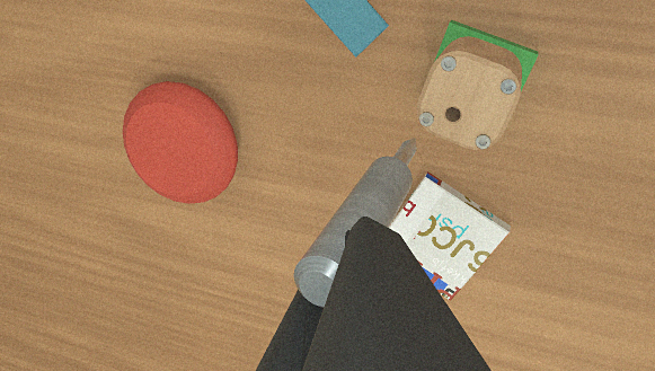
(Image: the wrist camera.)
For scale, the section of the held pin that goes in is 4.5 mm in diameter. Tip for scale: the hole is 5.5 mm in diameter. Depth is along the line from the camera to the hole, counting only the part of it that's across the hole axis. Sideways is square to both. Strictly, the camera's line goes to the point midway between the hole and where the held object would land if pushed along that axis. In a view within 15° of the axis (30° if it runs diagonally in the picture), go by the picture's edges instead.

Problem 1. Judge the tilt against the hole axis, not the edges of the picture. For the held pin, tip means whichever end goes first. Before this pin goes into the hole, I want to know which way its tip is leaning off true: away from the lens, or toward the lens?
Toward the lens
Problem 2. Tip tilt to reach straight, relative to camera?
4° away from the camera.
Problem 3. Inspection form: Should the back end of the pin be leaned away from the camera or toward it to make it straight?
The back end should be leaned 4° toward the camera.
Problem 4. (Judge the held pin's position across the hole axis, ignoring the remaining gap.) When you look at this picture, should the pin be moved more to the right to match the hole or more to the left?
right
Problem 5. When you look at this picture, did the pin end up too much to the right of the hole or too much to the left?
left
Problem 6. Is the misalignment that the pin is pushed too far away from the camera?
No
